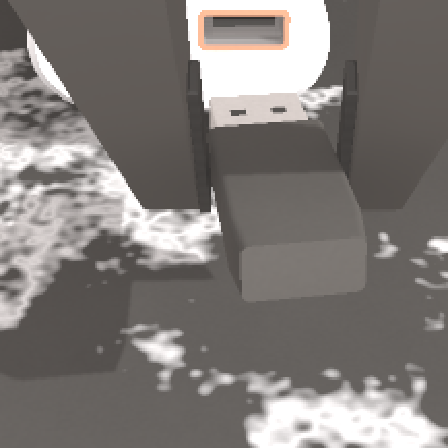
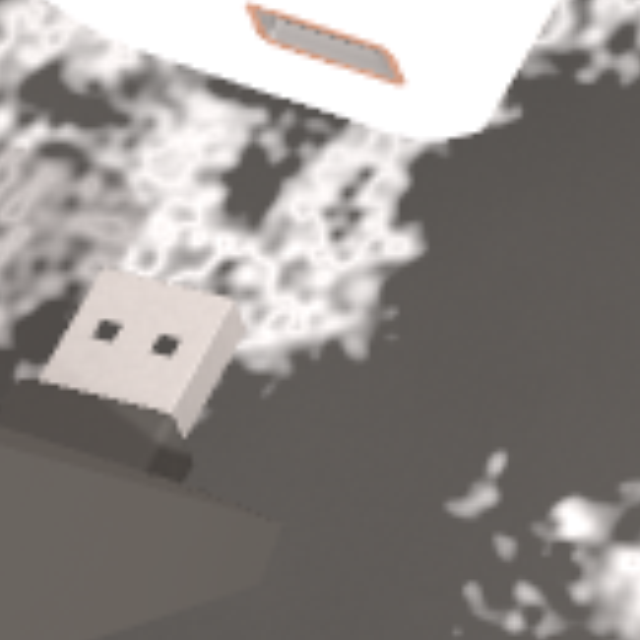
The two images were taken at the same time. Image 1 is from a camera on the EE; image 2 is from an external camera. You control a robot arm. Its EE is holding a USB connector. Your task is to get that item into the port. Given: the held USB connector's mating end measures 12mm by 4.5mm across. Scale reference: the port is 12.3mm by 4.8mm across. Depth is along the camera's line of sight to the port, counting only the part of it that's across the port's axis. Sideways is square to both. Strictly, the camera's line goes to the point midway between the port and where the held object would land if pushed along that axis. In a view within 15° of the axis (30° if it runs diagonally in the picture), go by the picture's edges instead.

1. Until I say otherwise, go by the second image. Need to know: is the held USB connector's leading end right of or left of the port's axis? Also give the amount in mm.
right, 0.1 mm
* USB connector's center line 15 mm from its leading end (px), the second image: (89, 448)
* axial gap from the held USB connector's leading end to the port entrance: 25.0 mm

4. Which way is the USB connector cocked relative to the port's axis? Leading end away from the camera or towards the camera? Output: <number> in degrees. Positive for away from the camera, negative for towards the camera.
6

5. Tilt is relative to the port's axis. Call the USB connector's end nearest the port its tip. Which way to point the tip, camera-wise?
Toward the camera.
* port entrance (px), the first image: (244, 29)
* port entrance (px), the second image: (325, 44)
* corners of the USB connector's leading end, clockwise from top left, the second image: (102, 264), (235, 297), (248, 328), (117, 295)
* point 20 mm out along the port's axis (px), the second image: (206, 244)
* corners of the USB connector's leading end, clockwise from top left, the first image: (208, 97), (297, 91), (297, 121), (209, 128)

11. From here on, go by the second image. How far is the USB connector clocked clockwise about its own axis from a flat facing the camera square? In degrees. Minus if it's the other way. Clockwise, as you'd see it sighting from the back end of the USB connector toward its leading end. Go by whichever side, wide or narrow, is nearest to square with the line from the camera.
-29
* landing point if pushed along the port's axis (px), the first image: (244, 30)
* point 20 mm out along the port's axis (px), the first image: (251, 91)
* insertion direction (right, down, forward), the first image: [-0.07, -0.57, 0.82]
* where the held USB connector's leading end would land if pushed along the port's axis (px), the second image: (326, 45)
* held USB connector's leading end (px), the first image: (253, 109)
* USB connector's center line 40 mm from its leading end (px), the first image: (302, 264)
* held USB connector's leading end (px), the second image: (175, 296)

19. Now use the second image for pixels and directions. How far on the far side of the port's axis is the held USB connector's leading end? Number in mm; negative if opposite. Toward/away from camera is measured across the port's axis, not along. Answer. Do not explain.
0.1

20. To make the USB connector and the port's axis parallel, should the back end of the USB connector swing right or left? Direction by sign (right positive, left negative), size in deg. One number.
-1

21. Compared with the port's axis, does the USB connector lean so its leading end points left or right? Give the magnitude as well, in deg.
left, 1°
